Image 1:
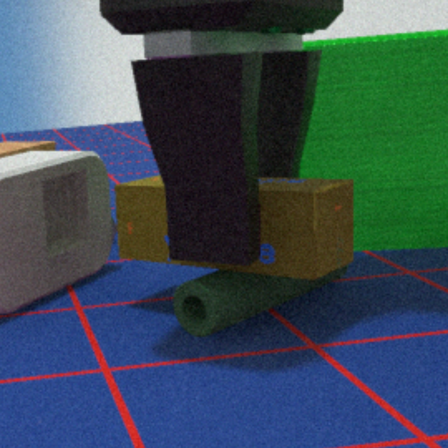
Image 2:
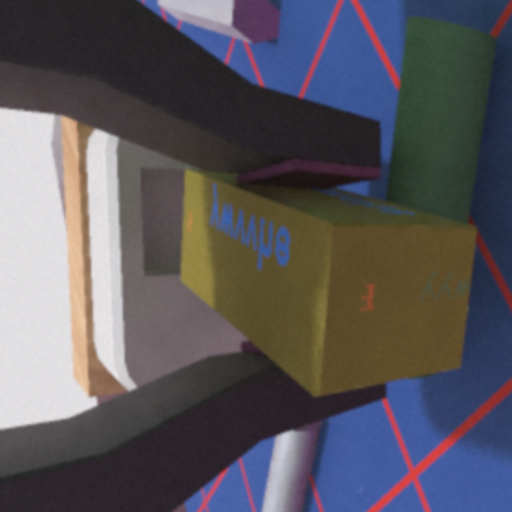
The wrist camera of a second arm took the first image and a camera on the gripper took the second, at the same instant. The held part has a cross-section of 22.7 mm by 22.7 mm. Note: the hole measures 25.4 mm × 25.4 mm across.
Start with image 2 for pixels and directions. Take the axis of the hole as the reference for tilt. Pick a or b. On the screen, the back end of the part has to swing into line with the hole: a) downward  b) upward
b
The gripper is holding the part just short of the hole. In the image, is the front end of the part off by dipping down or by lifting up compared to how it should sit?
up
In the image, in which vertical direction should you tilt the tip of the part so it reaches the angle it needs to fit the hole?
Down
